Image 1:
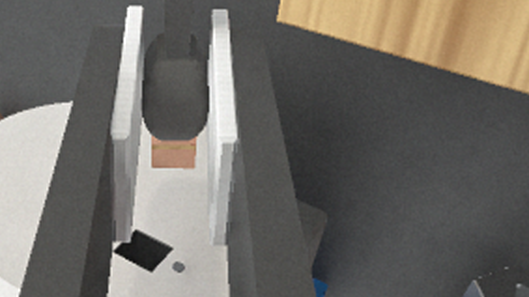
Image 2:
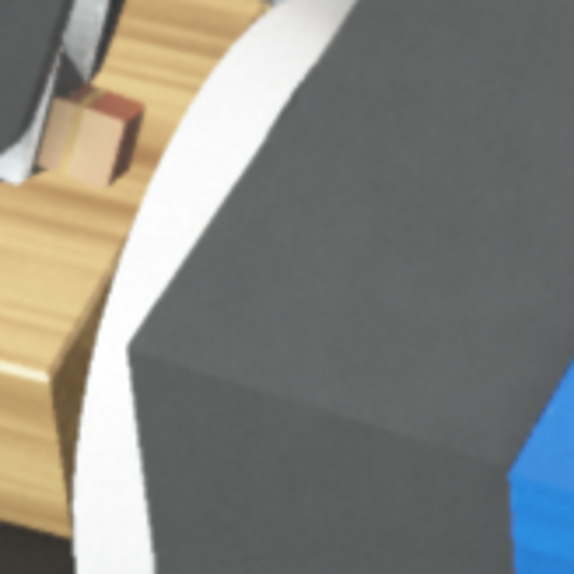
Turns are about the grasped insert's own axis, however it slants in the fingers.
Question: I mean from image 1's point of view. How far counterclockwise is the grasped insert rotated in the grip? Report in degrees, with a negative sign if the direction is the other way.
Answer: 2

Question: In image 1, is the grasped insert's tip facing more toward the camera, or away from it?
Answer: Away

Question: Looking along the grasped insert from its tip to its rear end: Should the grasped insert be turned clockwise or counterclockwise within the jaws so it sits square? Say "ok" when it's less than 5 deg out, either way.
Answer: ok
